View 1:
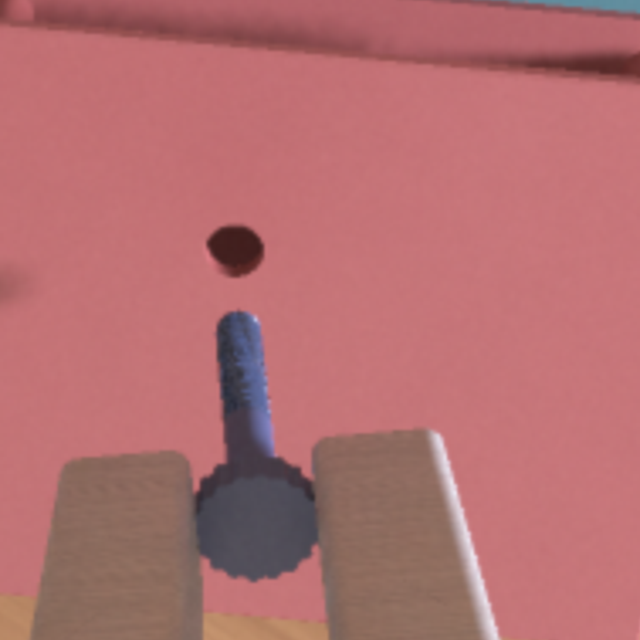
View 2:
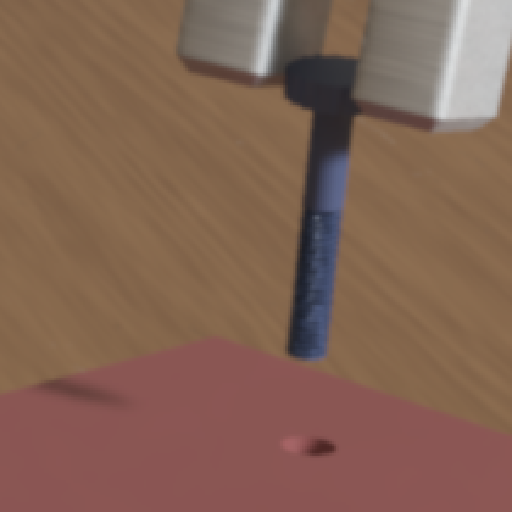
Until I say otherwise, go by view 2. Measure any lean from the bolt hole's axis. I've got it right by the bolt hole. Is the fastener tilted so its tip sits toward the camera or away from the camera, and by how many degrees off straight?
Tip away from the camera, 4°
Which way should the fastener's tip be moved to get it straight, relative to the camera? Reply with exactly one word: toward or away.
toward
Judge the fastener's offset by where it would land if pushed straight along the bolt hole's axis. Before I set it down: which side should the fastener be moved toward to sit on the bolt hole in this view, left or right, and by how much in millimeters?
Right, 1.1 millimeters
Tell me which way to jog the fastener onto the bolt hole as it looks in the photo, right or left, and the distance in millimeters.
Right, 1.1 millimeters
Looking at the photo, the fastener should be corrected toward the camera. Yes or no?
No
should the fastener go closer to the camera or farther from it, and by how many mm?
farther from the camera, 2.3 mm
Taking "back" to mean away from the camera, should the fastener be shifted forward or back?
back
